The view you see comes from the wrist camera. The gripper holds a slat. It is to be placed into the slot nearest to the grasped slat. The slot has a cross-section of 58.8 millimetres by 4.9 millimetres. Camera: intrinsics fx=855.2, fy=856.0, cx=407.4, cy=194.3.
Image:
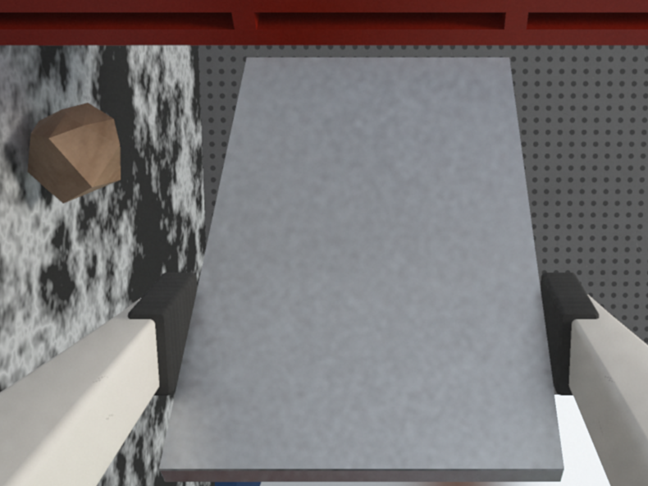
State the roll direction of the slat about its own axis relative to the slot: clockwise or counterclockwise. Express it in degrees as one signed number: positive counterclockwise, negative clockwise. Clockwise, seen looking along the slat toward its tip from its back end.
0

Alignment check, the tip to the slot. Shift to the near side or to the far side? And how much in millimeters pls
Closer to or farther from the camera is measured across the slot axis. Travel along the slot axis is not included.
0.2 mm to the near side

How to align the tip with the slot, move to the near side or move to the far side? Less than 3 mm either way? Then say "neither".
neither

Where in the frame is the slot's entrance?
(380, 21)

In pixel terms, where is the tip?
(378, 64)

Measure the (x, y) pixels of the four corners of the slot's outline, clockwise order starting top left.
(253, 12), (506, 12), (504, 29), (256, 29)

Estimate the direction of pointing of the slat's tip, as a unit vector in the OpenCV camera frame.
[0.00, -0.72, 0.69]

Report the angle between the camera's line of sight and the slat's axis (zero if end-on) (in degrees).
38

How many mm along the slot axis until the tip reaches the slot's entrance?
16.2 mm

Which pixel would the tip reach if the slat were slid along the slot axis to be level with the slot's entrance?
(379, 21)

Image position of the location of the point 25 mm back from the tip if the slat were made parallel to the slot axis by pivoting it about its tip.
(375, 140)
